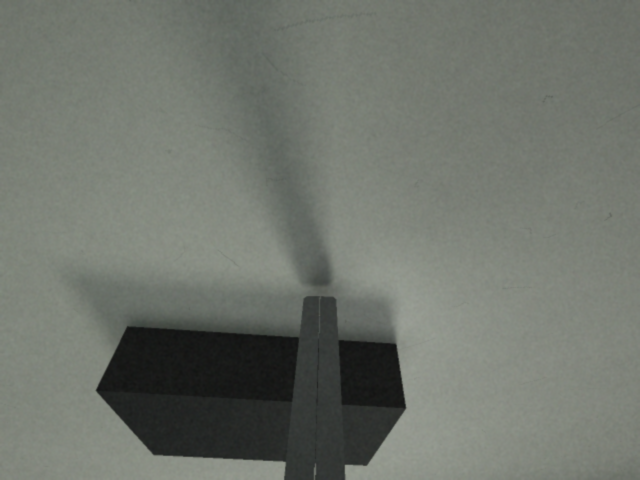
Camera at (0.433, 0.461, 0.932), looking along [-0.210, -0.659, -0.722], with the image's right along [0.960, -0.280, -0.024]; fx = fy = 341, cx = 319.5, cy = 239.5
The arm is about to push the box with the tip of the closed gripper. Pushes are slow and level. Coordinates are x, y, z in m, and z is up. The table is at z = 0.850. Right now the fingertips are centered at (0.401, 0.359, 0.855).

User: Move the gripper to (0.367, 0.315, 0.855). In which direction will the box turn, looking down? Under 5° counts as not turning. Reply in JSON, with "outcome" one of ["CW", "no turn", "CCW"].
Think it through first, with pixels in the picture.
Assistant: The push goes from (319, 301) to (278, 364).
In the picture, it goes mostly down.
The center of mass is at (262, 405). Projected to the push's height, it's at (265, 387).
The push's line passes through the center of mass.
Pushing down, through the center of mass, slides it with almost no turn.
Answer: {"outcome": "no turn"}

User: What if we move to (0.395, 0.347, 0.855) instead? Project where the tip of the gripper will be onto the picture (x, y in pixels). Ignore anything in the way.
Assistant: (315, 321)

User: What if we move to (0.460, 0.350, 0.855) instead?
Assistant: (484, 292)

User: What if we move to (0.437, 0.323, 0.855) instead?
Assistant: (424, 338)

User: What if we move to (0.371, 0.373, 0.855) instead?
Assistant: (233, 292)
